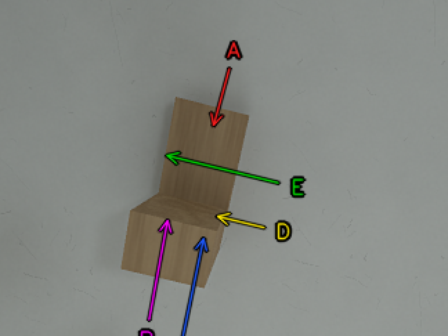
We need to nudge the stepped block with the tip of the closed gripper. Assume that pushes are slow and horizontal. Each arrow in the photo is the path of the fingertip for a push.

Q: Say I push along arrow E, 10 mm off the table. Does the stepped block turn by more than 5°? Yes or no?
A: Yes
